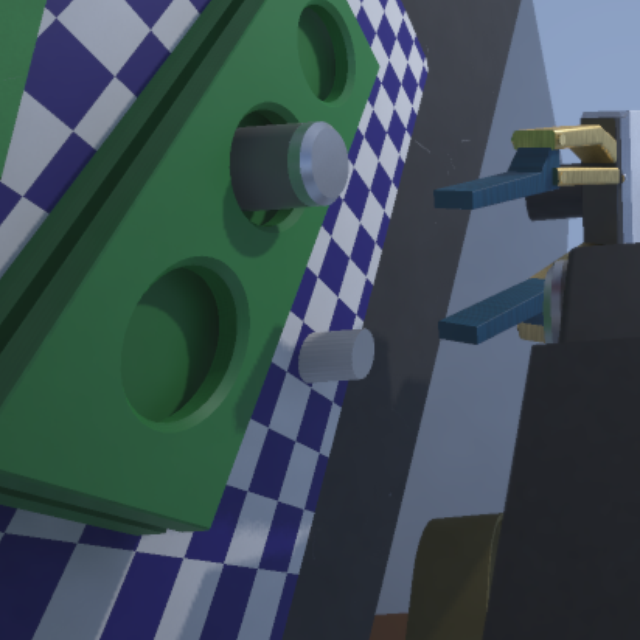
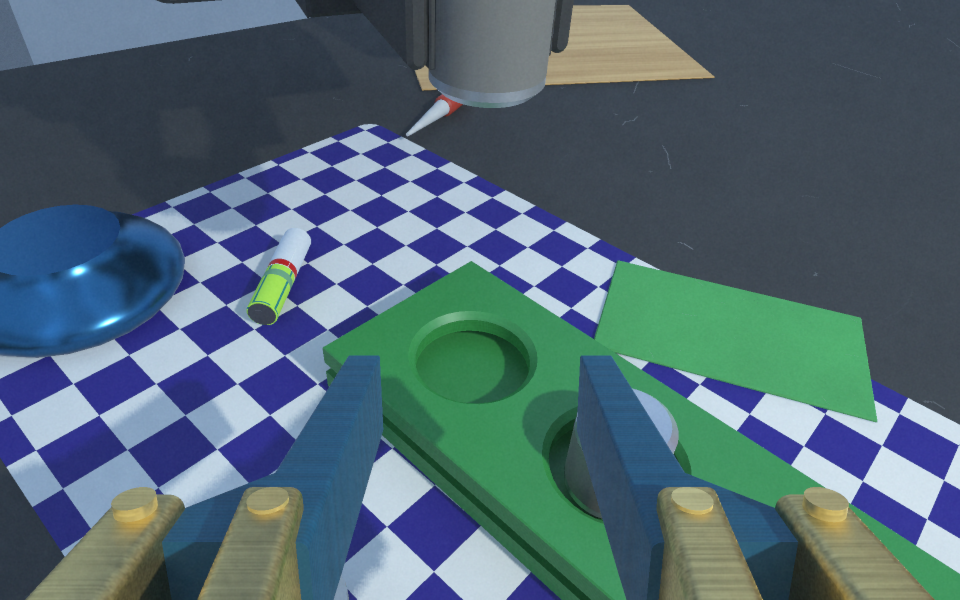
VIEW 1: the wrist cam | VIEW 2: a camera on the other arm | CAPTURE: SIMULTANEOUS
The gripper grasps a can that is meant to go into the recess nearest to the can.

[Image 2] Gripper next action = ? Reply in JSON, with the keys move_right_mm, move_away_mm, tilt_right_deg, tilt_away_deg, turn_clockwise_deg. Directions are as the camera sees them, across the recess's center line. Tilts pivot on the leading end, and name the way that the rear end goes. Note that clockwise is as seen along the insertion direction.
{"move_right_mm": 0.8, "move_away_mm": 1.7, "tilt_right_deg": 0, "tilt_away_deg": 0, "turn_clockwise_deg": 0}
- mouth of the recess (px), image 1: (194, 340)
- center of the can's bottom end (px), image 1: (550, 315)
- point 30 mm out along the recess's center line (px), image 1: (322, 330)
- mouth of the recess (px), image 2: (473, 354)
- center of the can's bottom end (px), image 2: (486, 86)
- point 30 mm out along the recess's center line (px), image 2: (478, 275)
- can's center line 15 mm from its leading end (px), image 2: (490, 13)
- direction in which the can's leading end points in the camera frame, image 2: [-0.05, 0.75, 0.66]
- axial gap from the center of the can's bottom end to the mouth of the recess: 83 mm
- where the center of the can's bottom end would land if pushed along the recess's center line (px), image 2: (470, 358)
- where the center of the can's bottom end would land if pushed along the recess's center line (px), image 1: (200, 340)
